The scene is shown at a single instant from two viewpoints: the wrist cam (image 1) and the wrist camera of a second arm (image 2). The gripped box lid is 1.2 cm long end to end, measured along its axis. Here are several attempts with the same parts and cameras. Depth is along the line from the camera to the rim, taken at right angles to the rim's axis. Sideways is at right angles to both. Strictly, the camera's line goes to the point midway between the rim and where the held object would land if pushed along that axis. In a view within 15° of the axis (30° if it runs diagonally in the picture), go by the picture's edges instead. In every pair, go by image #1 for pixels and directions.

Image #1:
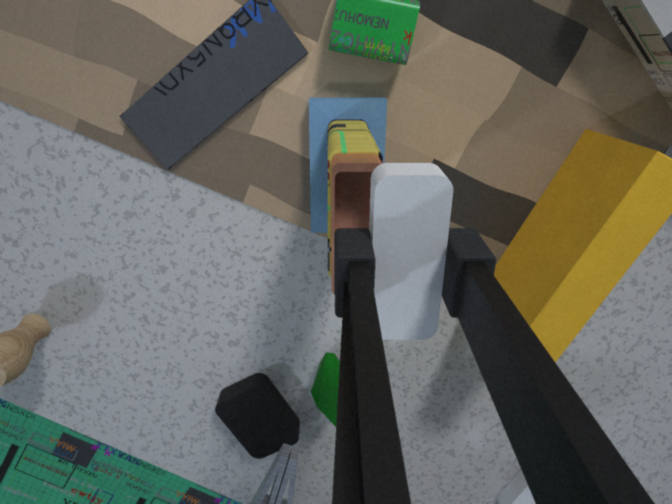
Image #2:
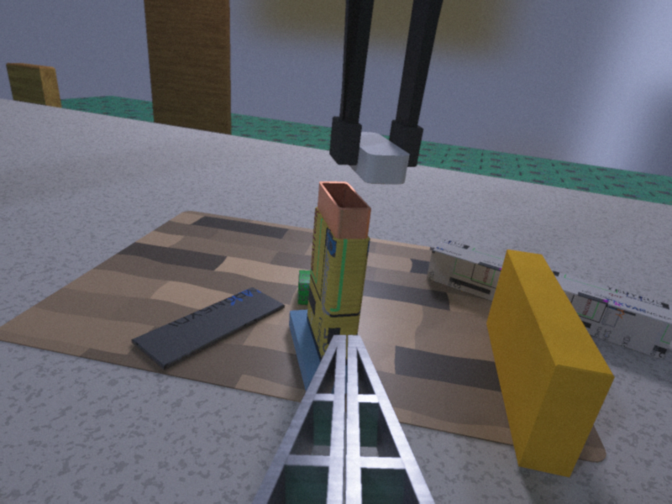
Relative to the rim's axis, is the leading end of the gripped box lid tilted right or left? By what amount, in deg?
right, 1 degree
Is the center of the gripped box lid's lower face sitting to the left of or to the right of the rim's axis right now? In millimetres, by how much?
right, 11.7 mm
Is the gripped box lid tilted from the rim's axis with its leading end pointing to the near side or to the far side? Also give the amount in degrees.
near side, 1 degree
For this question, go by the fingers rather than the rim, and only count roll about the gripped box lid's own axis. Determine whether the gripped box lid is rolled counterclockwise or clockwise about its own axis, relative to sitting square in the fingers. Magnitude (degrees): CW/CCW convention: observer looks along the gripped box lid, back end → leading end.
0 degrees
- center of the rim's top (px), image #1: (356,233)
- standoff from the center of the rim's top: 12.0 mm

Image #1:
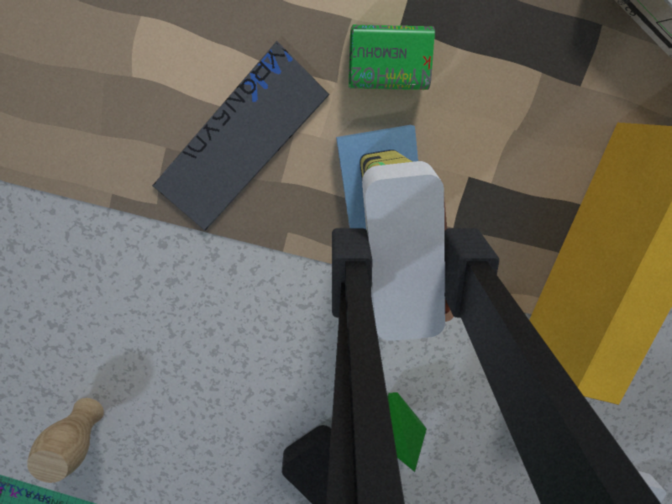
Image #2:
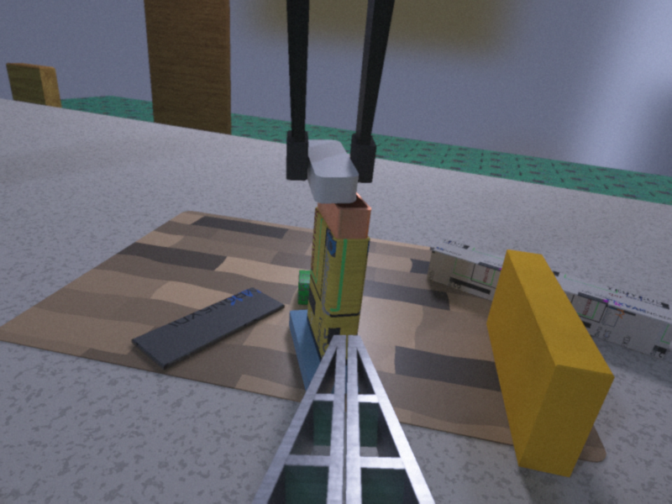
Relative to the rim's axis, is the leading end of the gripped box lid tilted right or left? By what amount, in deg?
right, 2 degrees
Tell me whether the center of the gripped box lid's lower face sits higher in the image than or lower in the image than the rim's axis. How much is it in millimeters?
higher, 5.3 mm
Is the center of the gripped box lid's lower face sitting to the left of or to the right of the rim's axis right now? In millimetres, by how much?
left, 7.4 mm
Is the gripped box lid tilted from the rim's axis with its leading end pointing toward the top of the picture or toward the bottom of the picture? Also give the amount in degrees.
up, 8 degrees
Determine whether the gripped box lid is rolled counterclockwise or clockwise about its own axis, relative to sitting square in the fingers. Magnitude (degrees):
counterclockwise, 6 degrees
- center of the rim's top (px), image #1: (423,258)
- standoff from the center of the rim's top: 4.1 mm

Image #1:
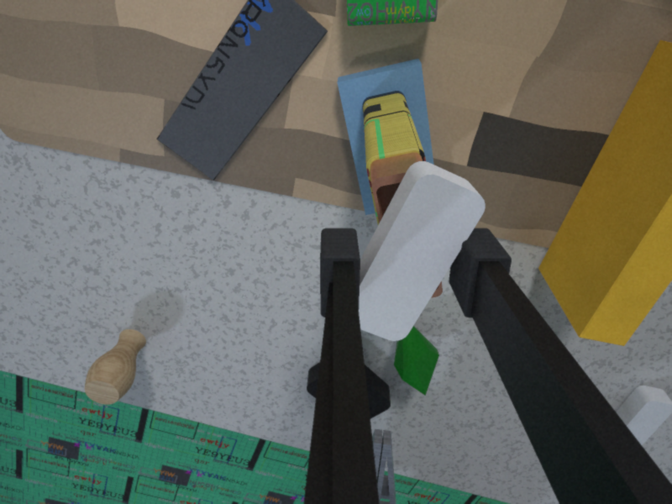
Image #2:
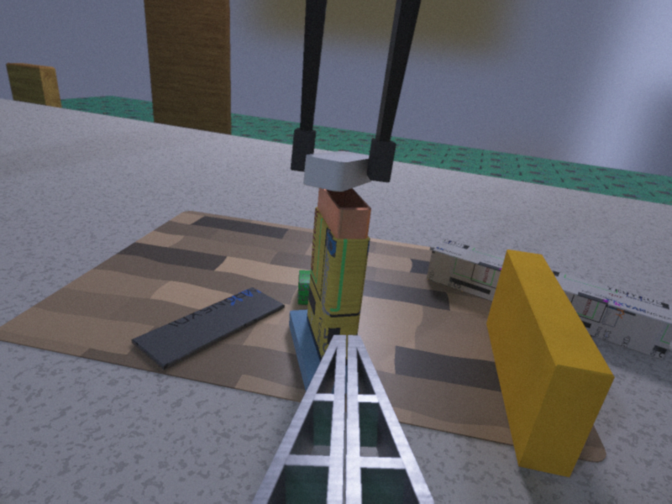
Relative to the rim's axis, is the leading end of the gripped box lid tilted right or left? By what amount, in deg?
left, 4 degrees
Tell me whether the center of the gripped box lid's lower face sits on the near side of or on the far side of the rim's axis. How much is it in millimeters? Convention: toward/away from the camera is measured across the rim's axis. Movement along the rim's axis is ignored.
near side, 2.3 mm
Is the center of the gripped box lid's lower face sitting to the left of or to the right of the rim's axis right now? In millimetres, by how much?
left, 1.5 mm
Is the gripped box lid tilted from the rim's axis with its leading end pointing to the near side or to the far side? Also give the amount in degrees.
far side, 5 degrees
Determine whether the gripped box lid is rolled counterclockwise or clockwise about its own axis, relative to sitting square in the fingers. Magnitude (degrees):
clockwise, 24 degrees
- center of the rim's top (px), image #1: (409,241)
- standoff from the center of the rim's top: 4.9 mm

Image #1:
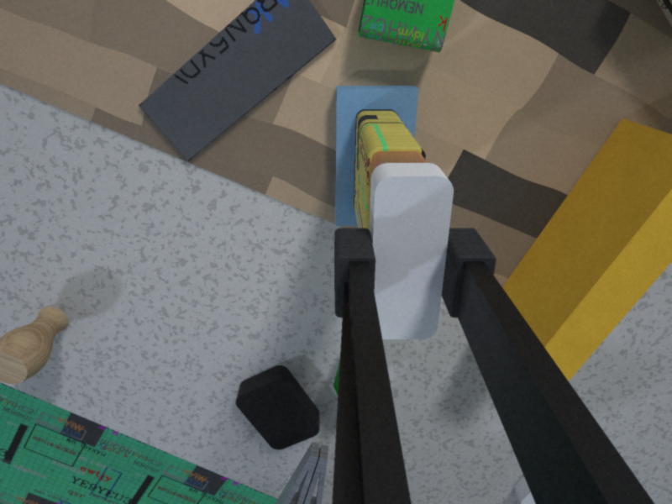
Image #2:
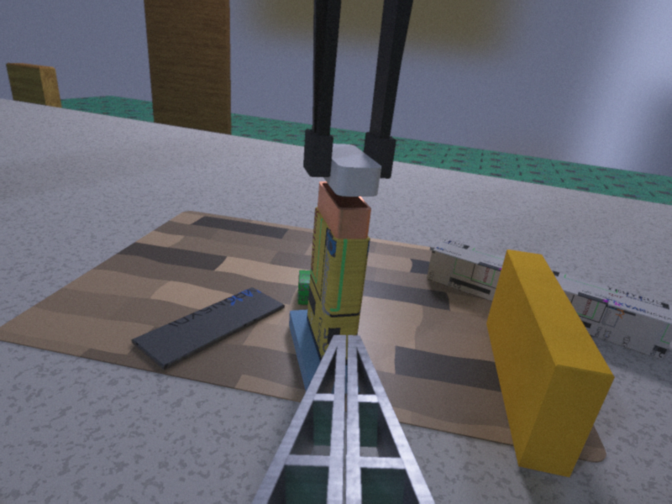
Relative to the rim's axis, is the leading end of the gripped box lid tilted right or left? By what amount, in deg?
0 degrees
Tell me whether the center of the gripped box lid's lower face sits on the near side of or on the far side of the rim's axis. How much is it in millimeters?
0.0 mm
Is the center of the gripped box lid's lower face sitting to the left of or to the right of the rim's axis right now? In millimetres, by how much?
0.0 mm
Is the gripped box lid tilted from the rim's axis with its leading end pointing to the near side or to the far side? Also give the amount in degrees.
0 degrees
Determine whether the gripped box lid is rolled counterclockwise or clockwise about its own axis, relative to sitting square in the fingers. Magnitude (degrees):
0 degrees
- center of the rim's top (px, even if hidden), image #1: (398,235)
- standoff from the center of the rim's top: 6.4 mm

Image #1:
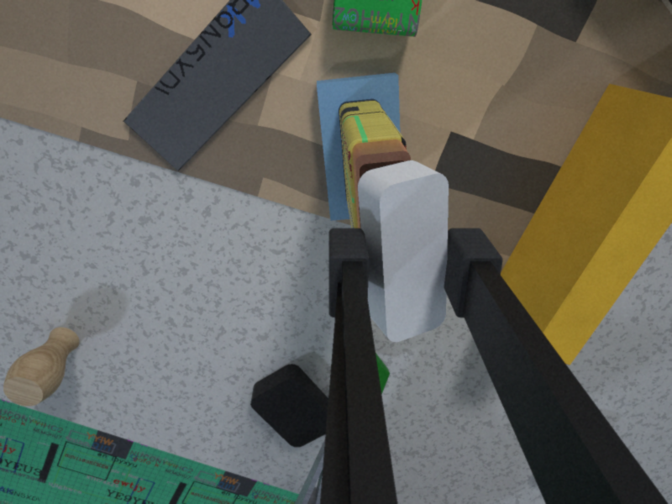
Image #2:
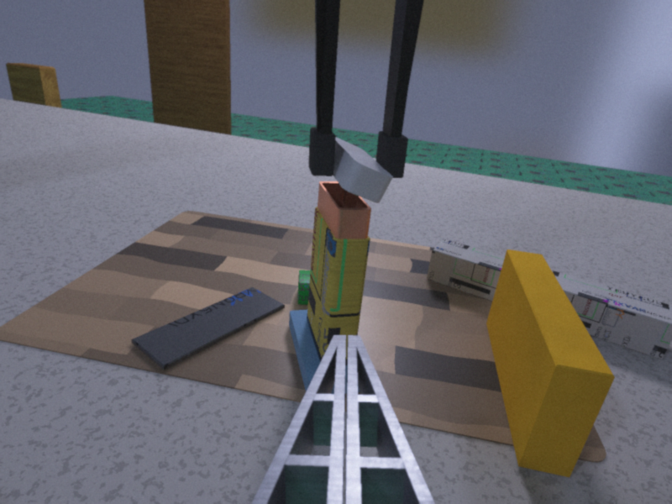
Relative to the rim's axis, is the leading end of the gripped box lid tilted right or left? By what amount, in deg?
left, 19 degrees
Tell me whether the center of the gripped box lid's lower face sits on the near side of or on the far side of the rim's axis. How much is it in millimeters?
far side, 2.7 mm
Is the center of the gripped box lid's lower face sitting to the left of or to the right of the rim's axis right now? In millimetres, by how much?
right, 0.1 mm
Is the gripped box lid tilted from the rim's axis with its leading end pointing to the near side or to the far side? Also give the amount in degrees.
near side, 8 degrees
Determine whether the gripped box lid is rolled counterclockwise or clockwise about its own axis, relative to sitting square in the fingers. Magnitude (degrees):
counterclockwise, 6 degrees
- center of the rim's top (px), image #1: (386,225)
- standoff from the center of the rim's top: 7.8 mm
